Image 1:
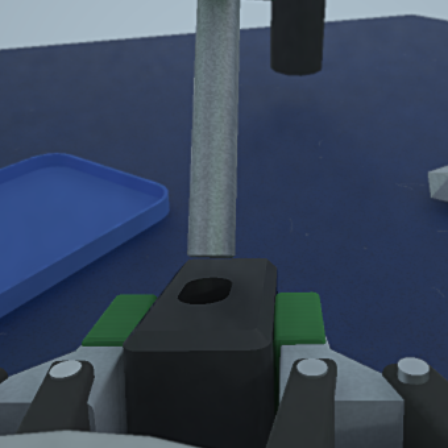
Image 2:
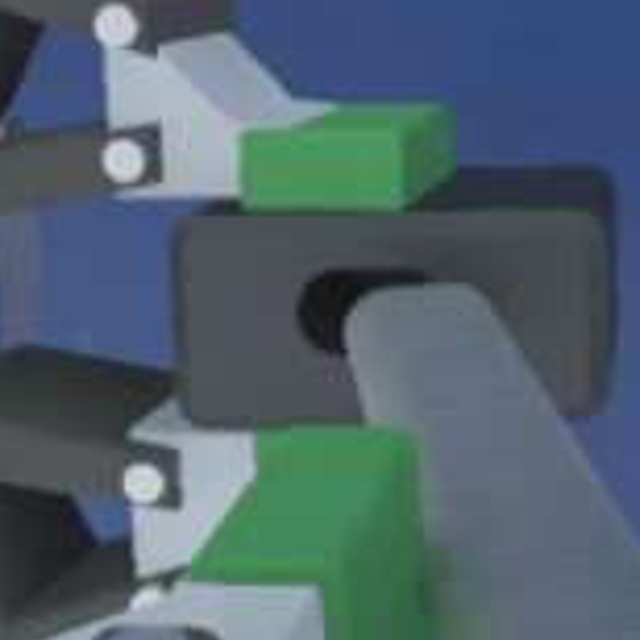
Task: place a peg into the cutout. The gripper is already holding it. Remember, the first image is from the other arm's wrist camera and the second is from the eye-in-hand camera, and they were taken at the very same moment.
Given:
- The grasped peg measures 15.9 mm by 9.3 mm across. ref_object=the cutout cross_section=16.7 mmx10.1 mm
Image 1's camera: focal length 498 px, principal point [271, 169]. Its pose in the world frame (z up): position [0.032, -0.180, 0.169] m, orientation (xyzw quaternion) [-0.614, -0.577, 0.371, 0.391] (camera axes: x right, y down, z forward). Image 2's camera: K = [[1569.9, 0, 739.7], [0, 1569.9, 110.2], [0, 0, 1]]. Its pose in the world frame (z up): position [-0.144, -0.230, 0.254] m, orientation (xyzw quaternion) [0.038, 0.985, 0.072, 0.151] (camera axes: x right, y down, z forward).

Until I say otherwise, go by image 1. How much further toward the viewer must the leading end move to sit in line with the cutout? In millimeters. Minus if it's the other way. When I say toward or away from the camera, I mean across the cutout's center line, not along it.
5.9
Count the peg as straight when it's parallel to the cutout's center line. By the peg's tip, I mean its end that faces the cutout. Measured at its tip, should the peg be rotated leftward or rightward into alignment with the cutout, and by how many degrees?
Rightward, 4°
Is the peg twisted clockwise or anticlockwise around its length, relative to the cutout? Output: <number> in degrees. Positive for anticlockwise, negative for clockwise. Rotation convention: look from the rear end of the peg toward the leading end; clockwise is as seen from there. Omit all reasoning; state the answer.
0
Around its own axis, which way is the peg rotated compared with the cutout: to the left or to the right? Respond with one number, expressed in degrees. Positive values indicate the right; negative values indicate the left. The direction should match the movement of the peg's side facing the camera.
0
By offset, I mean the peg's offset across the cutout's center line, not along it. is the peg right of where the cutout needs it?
yes
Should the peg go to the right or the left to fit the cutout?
It should go to the left.
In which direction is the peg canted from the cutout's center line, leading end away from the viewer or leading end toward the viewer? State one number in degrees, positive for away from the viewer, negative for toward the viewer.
-15
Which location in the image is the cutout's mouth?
[206, 289]
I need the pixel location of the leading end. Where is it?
[211, 257]
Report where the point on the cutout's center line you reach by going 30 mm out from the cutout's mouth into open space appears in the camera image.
[200, 143]
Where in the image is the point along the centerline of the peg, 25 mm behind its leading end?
[215, 145]
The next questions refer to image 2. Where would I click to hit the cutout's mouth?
[371, 312]
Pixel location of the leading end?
[419, 326]
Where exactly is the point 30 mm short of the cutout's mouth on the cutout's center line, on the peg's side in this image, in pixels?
[311, 394]
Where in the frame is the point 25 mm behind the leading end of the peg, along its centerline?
[451, 398]
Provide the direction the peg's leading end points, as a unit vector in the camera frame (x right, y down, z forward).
[-0.31, -0.14, 0.94]
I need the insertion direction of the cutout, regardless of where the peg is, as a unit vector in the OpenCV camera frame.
[-0.05, -0.13, 0.99]
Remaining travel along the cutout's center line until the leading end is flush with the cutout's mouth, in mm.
5.1 mm
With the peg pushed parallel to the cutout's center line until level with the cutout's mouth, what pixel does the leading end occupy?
[426, 314]
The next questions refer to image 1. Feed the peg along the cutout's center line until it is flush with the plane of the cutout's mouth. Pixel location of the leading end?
[212, 280]
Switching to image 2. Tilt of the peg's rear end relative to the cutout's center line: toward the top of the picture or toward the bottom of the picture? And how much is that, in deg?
down, 1°
